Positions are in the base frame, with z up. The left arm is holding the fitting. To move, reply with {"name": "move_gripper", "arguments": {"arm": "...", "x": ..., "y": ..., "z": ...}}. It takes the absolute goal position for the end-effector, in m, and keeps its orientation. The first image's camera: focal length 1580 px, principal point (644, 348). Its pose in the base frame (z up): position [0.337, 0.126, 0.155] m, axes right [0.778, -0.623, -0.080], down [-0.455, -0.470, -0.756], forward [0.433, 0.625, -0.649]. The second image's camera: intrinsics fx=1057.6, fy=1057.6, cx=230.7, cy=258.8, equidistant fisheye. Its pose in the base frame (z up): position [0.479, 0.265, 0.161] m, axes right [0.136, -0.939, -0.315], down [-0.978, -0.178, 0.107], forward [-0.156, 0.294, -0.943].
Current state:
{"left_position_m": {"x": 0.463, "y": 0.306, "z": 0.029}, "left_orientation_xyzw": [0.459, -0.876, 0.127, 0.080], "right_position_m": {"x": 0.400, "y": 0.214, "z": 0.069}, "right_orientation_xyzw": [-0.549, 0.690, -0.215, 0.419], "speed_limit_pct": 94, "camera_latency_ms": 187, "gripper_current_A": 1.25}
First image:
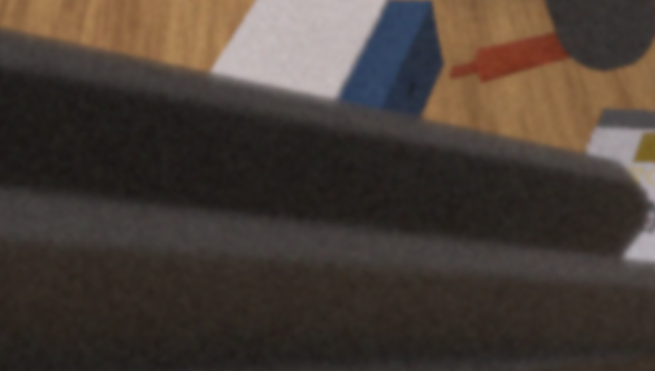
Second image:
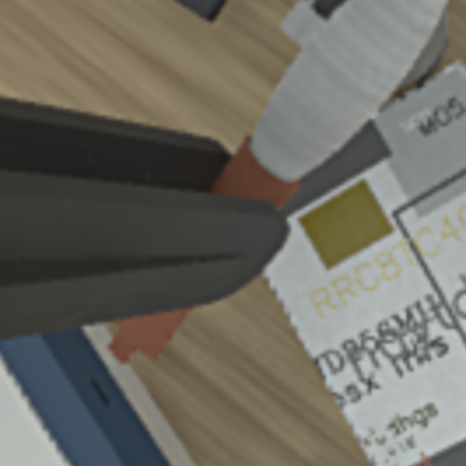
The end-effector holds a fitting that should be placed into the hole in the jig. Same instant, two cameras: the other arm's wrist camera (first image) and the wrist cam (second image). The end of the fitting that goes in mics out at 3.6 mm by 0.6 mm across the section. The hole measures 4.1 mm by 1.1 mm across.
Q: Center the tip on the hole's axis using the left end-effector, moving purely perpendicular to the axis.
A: {"name": "move_gripper", "arguments": {"arm": "left", "x": 0.461, "y": 0.304, "z": 0.028}}
